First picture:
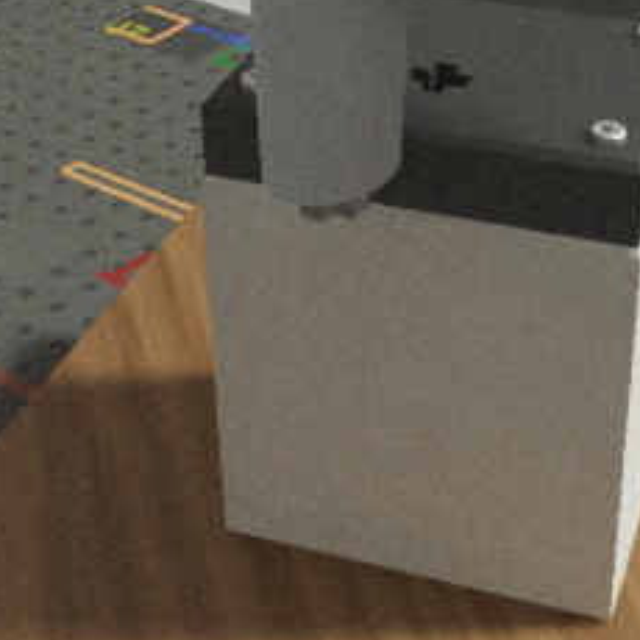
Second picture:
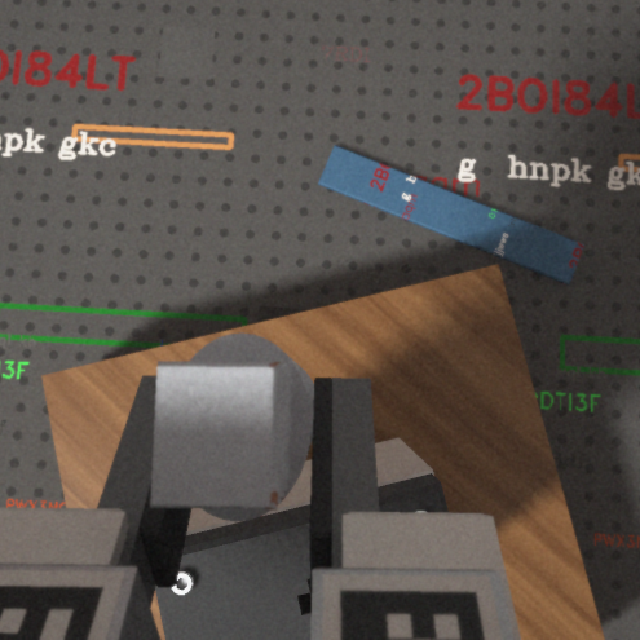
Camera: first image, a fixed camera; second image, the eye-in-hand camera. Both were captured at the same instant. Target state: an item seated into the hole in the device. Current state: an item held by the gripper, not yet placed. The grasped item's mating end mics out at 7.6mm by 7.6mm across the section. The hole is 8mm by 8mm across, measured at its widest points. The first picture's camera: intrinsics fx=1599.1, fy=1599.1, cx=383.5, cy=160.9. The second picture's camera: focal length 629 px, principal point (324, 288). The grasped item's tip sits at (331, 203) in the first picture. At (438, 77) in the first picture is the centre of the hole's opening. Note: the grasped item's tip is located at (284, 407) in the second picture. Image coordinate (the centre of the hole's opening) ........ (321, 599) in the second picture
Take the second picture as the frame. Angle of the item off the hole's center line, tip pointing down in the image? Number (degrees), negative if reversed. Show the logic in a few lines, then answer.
Tip at (284, 407)
50 mm back along its center line: (235, 426)
If it were straight, that would be at (254, 437)
The difference has a component of 11.5 px up in the image
At about 9.69 px/mm, that's 11.5 / 9.69 = 1.2 mm
Its rear end leans asin(1.2 / 50) = 1° that way, so its tip points down in the image
Final answer: 1
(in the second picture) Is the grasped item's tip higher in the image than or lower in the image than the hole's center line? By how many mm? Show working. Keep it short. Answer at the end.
Tip at (284, 407), hole at (321, 599)
Gap along the axis ≈ 1.2 mm
Pushed straight in, it lands at (284, 407)
Its miss has a component of 192.4 px up in the image
Scale that way ≈ 5.66 px/mm
Offset = 192.4 / 5.66 = 34.0 mm
Final answer: Higher, 34.0 mm
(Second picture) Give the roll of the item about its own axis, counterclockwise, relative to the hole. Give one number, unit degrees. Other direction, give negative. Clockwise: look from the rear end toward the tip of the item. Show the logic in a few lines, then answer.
Across its tip, its midline runs from (283, 428) to (284, 386)
Matched to the hole, that would run from (288, 428) to (279, 387)
So it's rolled about 14° clockwise
Final answer: -14
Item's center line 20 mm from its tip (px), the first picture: (331, 38)
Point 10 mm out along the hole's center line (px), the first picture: (439, 4)
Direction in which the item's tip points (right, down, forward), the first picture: [-0.01, 0.85, 0.53]
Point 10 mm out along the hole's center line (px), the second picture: (321, 622)
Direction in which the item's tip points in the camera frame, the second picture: [0.04, 0.15, 0.99]
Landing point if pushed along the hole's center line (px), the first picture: (332, 213)
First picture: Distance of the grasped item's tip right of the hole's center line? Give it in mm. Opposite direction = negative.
-12.4
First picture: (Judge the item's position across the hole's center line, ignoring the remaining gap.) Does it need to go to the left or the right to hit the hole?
right
